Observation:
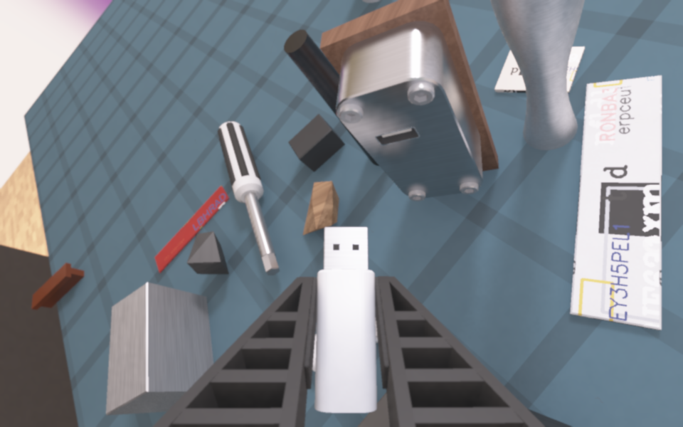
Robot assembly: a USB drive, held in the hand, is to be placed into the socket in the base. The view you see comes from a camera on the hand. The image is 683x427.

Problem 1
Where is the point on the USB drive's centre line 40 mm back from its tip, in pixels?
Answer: [345, 382]

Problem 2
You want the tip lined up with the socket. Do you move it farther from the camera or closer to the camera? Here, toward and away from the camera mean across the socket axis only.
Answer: farther

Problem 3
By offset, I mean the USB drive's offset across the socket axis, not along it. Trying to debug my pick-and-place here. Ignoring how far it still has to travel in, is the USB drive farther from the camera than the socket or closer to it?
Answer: Closer

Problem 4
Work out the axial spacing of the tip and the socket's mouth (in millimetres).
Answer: 32.3 mm

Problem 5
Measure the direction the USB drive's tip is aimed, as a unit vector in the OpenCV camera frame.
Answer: [0.00, -0.97, 0.26]

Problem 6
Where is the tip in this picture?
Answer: [346, 228]

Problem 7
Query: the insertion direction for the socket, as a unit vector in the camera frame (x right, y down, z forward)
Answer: [0.09, -0.92, 0.38]

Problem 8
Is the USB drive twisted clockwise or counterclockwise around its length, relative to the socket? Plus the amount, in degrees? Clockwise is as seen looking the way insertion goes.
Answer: clockwise, 29°

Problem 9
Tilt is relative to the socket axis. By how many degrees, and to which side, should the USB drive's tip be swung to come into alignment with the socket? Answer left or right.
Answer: 5 degrees, right

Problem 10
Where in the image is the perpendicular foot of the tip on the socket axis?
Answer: [393, 232]

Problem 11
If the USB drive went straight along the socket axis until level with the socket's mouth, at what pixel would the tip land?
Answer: [355, 132]

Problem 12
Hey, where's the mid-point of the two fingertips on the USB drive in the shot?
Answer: [345, 287]

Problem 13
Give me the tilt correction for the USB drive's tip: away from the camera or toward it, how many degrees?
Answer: Away from the camera, 8°

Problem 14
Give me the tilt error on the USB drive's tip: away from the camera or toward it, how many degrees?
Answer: Toward the camera, 8°

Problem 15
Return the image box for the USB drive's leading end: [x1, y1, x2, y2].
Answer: [324, 226, 367, 230]

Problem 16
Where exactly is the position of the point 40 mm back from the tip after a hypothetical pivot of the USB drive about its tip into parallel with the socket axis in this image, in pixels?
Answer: [331, 384]

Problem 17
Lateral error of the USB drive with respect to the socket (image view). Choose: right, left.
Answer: Left

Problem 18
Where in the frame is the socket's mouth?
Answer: [397, 136]
